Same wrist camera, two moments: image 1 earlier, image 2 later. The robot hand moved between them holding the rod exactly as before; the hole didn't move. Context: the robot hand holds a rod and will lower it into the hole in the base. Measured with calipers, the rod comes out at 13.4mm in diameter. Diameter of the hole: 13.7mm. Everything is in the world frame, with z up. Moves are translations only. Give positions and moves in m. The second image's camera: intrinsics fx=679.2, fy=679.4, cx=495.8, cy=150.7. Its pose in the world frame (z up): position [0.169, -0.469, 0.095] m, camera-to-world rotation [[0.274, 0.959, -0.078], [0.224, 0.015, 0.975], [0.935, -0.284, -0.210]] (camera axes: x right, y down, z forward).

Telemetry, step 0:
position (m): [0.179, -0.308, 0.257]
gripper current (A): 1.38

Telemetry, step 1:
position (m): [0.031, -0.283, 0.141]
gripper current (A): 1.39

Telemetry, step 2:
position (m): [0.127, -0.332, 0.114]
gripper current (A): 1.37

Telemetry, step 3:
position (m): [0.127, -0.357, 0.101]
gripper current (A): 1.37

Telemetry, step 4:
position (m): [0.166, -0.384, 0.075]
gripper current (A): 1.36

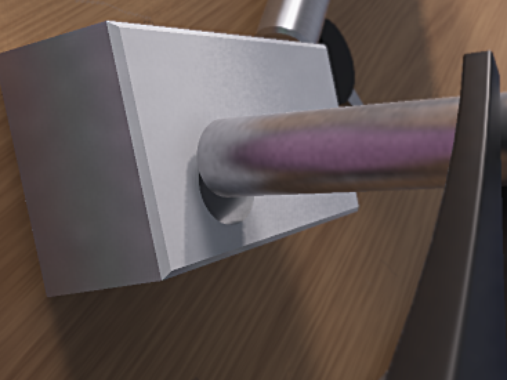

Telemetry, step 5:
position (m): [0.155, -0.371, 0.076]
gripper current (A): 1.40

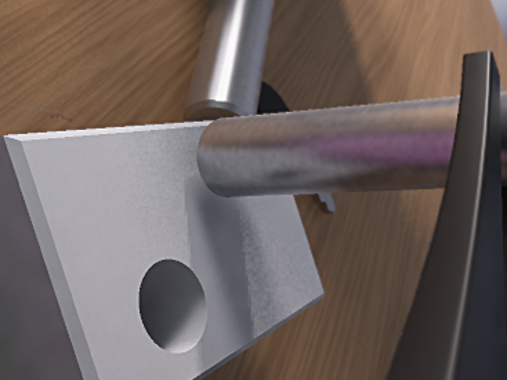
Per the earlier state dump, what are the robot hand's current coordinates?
[0.155, -0.371, 0.076]
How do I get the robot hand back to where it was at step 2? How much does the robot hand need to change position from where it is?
[-0.028, 0.039, 0.038]
